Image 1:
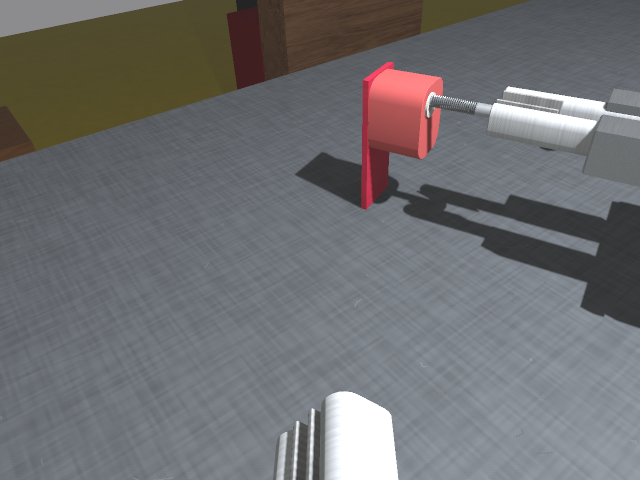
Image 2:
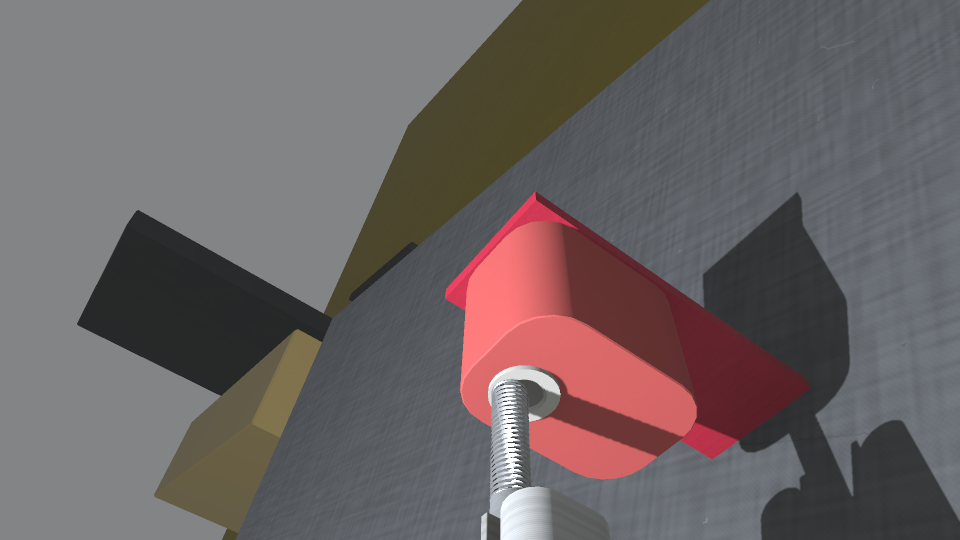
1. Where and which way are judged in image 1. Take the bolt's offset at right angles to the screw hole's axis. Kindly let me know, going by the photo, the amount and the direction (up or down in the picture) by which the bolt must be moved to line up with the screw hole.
Down, 3 mm
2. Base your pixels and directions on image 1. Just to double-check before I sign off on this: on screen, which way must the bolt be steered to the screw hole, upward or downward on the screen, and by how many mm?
Downward, 3 mm
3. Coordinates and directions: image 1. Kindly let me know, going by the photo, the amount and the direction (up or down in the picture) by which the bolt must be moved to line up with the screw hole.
Down, 3 mm
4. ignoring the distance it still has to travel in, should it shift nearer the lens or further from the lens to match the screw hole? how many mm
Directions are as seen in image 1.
further from the lens, 2 mm
